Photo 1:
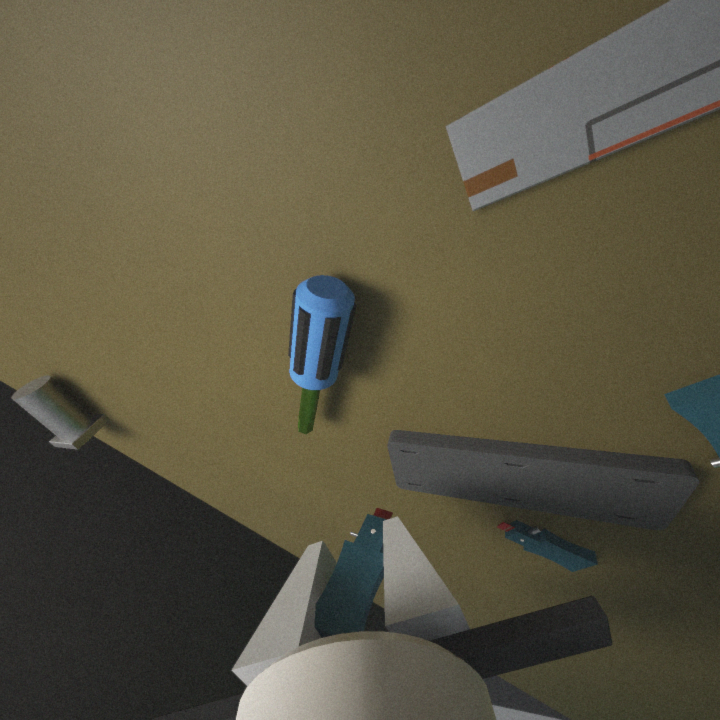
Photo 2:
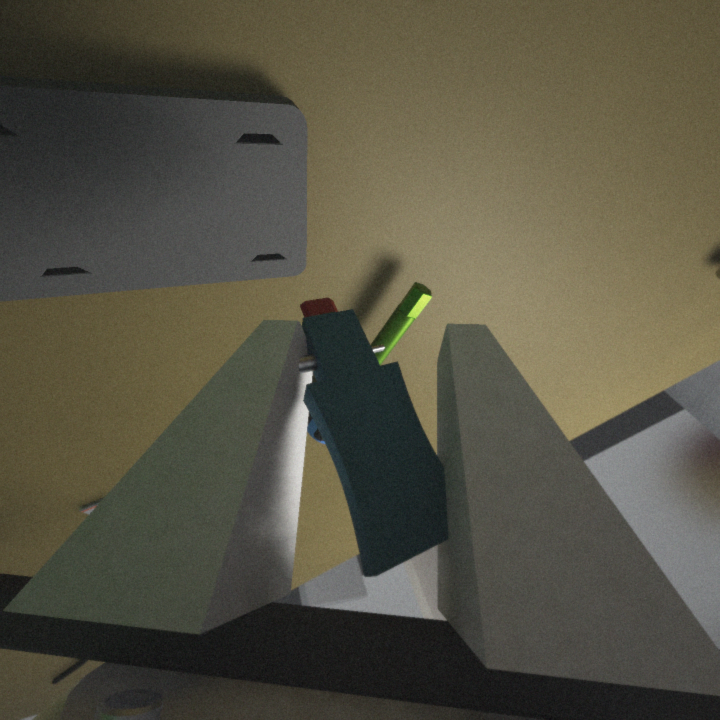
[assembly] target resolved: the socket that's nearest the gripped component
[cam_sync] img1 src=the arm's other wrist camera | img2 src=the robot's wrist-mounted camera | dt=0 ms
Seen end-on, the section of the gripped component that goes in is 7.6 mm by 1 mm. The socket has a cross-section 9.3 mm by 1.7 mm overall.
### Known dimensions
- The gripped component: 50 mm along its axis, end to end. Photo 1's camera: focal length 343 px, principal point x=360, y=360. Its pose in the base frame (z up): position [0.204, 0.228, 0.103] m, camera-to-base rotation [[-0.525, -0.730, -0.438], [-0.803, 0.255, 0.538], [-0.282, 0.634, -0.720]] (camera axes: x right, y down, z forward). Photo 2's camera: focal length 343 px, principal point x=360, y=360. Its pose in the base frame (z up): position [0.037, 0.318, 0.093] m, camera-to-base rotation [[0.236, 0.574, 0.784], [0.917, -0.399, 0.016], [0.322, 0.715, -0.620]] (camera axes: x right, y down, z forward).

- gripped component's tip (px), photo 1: x=385, y=510
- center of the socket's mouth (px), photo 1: x=409, y=452
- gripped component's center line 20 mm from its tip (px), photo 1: x=367, y=552
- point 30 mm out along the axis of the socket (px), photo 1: x=396, y=512
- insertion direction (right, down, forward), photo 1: [0.28, -0.63, 0.72]
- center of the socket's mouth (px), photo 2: x=268, y=257
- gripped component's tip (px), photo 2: x=316, y=300
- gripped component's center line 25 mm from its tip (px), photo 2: x=360, y=402
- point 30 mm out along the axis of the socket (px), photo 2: x=290, y=331
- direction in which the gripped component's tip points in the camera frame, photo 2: [-0.38, -0.82, 0.42]
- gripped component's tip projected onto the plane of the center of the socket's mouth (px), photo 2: x=291, y=237
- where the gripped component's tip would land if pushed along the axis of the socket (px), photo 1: x=397, y=457
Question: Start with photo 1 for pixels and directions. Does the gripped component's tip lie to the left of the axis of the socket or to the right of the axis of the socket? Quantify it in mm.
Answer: 4.8 mm left
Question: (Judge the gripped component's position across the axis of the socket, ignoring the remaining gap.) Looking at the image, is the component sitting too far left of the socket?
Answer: Yes
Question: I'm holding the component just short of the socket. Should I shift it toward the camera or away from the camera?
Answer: I should shift it toward the camera.
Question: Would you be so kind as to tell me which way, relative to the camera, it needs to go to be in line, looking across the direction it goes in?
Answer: Toward the camera
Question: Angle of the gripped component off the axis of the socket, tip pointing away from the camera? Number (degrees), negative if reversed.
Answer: 11
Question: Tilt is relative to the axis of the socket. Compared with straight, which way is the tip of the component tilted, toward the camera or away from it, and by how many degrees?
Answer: Away from the camera, 11°
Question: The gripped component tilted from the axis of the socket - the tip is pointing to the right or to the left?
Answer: right
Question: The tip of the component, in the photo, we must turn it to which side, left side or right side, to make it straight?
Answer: left
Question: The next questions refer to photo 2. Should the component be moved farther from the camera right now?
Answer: Yes
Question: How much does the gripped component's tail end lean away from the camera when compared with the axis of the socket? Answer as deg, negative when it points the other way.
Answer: 13
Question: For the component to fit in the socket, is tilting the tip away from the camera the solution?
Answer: Yes
